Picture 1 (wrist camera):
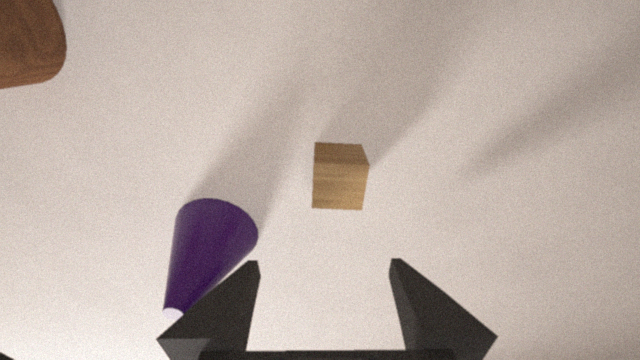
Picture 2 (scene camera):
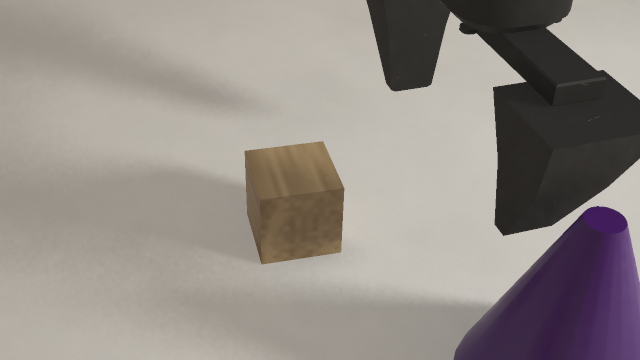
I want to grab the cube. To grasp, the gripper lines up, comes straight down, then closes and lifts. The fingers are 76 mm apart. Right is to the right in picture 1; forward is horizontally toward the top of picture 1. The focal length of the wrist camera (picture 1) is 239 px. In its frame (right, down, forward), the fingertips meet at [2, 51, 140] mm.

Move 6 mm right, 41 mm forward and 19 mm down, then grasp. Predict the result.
It's held firmly, and lifts cleanly.

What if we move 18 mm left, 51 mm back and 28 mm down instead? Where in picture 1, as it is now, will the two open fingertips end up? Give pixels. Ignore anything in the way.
[252, 282] and [348, 281]
